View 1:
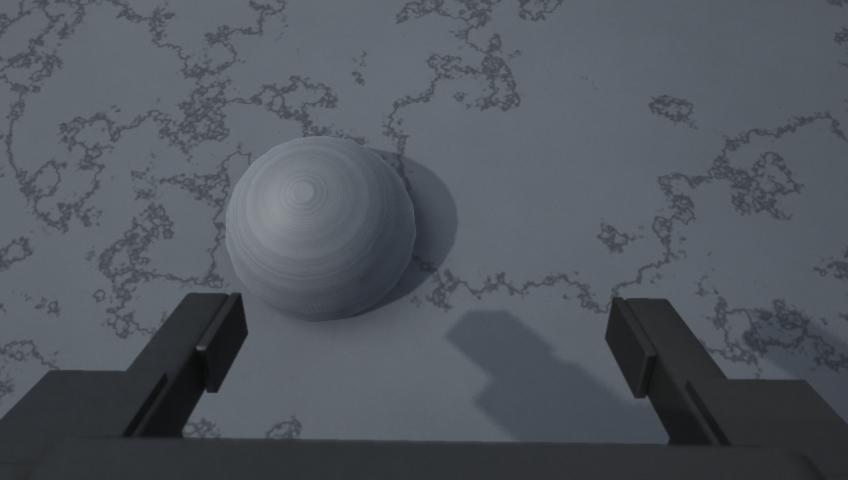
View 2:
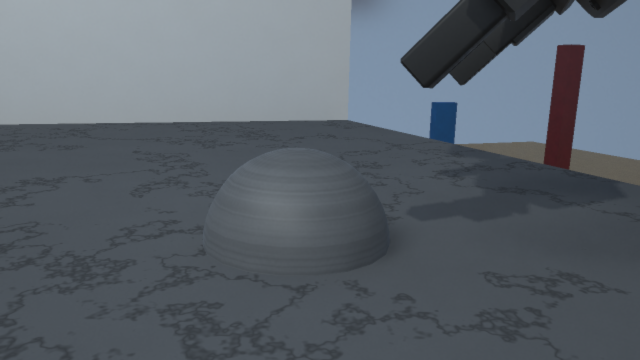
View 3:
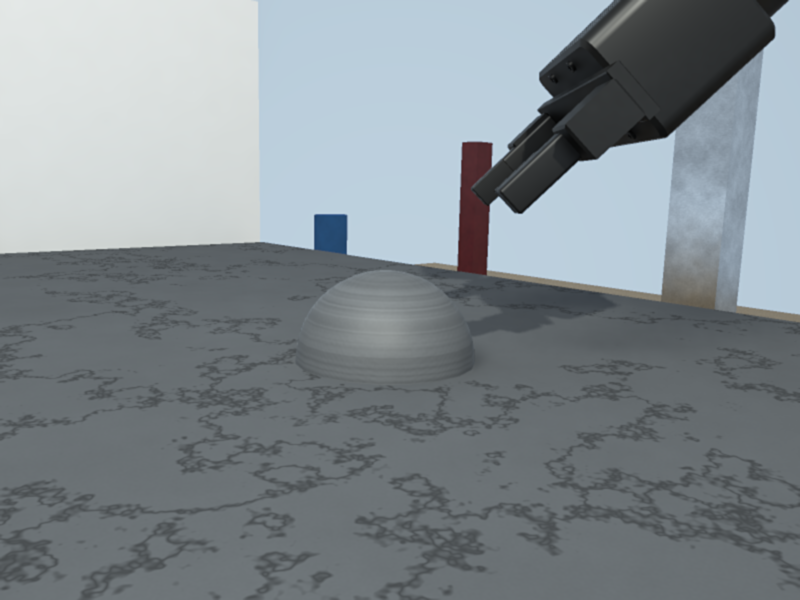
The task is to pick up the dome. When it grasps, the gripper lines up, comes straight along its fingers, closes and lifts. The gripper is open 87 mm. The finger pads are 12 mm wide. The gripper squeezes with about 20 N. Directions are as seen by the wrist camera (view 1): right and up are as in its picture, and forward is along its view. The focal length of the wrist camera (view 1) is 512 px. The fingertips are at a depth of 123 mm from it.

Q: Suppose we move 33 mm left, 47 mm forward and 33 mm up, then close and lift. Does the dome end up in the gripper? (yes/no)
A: no

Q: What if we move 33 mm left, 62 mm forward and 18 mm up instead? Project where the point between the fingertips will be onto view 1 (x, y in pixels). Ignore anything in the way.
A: (335, 240)
